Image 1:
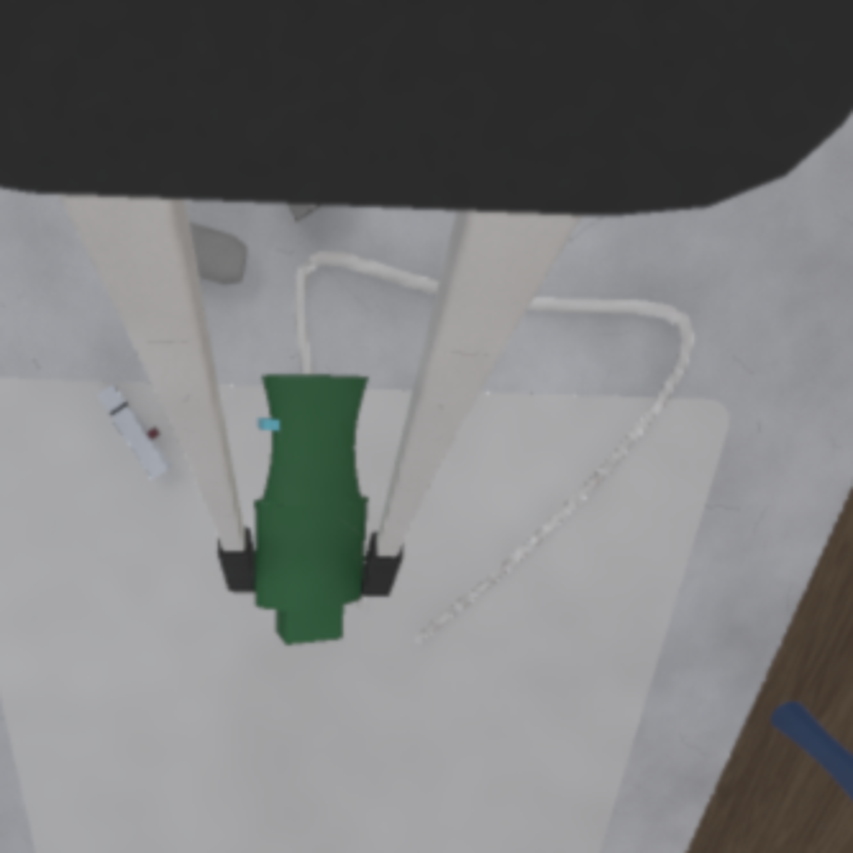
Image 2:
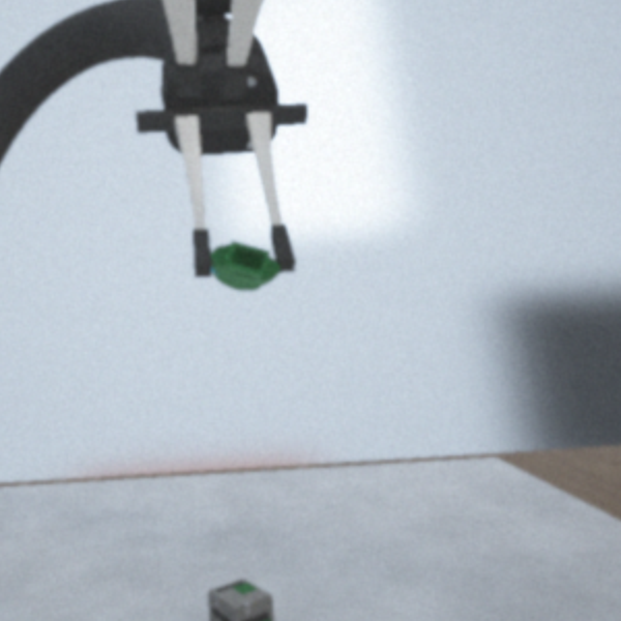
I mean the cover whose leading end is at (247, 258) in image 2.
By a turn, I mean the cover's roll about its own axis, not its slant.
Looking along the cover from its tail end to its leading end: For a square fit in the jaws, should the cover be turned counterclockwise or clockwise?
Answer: clockwise

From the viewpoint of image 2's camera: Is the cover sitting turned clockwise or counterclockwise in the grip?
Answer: clockwise

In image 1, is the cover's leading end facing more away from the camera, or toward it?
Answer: away
